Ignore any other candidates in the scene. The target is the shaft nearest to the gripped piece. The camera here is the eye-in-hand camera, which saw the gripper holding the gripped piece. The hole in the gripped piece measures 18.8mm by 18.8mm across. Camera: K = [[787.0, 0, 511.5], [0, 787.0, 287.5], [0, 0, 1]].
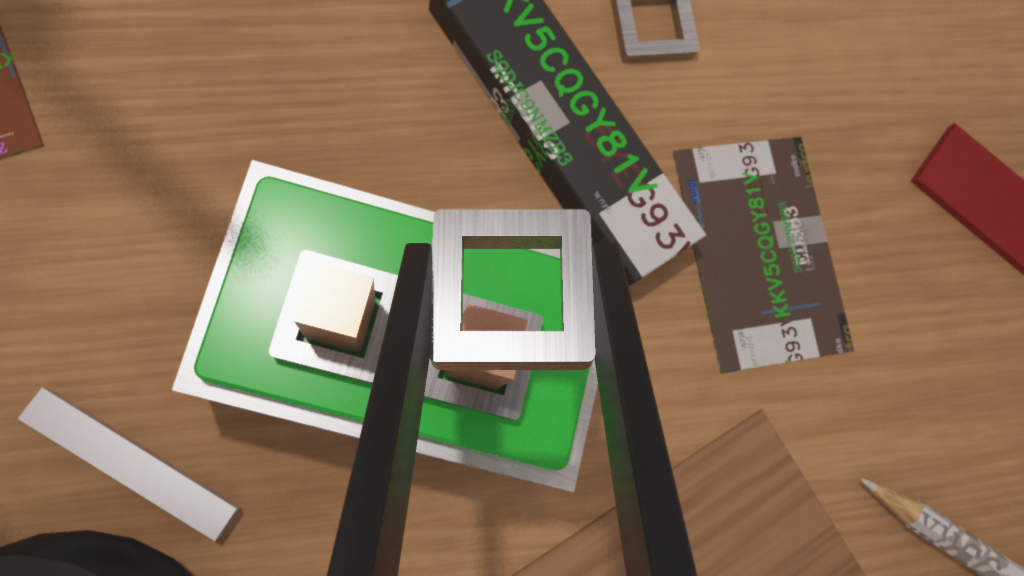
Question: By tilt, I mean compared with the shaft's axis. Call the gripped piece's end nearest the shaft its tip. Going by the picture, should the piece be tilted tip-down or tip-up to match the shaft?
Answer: tip-up
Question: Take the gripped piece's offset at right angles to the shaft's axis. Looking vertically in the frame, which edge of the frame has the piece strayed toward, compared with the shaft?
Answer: The top edge
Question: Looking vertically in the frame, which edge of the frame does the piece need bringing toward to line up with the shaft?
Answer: The bottom edge
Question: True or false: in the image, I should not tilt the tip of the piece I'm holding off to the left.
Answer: False
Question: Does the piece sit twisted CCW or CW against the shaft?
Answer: It sits twisted 13° CCW.
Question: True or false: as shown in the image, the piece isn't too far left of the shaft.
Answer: False
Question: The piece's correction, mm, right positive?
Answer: 1 mm
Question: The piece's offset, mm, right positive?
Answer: -1 mm
